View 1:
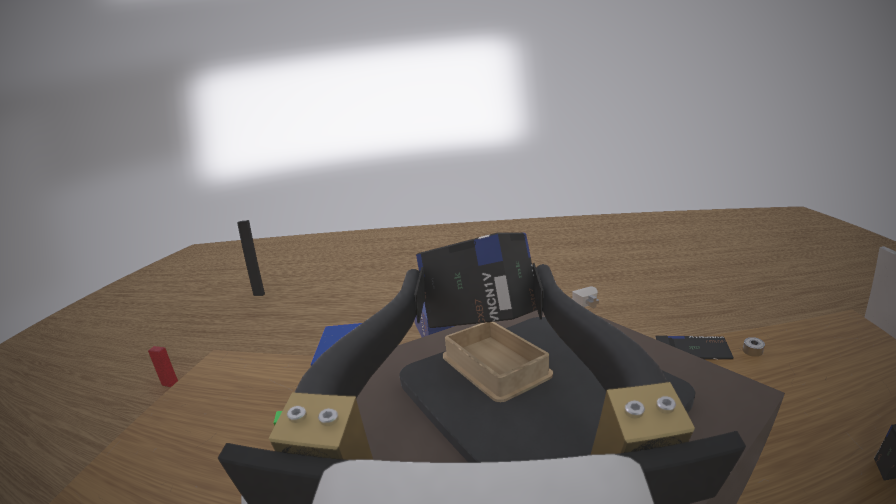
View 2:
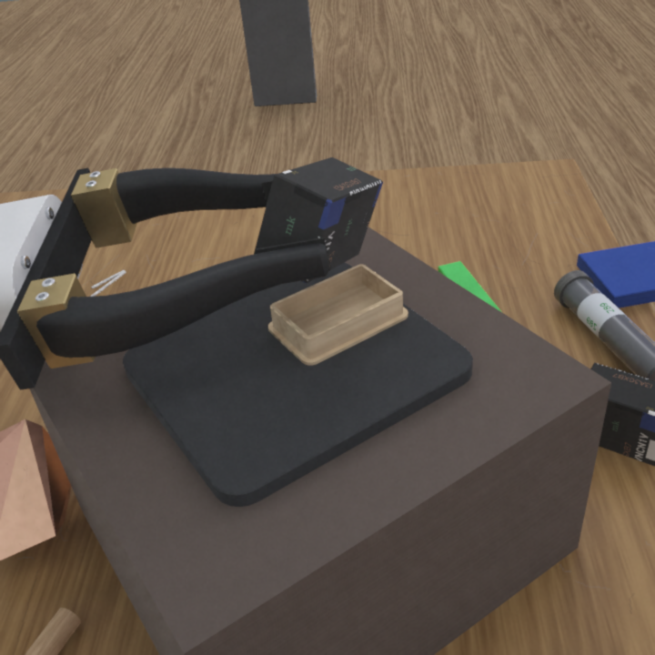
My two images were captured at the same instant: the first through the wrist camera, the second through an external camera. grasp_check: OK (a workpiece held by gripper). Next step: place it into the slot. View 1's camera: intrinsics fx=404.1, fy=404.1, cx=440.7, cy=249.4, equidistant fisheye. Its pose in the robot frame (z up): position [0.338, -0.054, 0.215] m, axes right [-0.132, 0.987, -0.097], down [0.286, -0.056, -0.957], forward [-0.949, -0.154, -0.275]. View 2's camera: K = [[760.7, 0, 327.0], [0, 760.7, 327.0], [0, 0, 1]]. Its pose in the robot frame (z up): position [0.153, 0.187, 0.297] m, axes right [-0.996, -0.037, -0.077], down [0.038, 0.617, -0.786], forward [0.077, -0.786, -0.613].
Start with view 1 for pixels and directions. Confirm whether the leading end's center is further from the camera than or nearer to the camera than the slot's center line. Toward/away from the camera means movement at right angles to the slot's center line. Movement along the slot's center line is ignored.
nearer
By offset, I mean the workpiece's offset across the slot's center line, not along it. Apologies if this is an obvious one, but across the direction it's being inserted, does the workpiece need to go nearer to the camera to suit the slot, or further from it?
further
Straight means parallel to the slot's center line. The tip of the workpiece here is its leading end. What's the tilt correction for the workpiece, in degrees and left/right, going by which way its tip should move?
7° left
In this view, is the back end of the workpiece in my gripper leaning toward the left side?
Yes
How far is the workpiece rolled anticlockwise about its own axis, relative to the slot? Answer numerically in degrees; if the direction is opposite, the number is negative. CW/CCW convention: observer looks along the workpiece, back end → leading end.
25
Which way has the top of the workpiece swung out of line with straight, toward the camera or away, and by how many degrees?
Away from the camera, 21°
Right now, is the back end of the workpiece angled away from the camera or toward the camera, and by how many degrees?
Away from the camera, 21 degrees
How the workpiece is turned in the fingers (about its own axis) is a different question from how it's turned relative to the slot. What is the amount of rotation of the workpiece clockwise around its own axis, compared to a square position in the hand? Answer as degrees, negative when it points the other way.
34
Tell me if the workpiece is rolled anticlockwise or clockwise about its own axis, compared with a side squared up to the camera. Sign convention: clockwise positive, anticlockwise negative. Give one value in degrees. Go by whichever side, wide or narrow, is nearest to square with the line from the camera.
34
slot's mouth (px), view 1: (494, 345)
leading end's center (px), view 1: (484, 319)
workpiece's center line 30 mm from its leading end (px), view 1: (471, 250)
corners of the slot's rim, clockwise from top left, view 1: (447, 336), (489, 321), (545, 353), (499, 375)
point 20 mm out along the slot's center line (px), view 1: (492, 306)
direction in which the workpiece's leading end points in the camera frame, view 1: [0.17, 0.98, -0.09]
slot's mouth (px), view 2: (336, 298)
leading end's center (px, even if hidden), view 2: (308, 255)
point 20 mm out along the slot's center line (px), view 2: (332, 256)
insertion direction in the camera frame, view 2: [0.08, 0.79, 0.61]
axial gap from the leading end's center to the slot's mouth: 0.0186 m
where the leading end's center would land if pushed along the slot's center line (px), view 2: (312, 294)
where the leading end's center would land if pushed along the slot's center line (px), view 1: (486, 356)
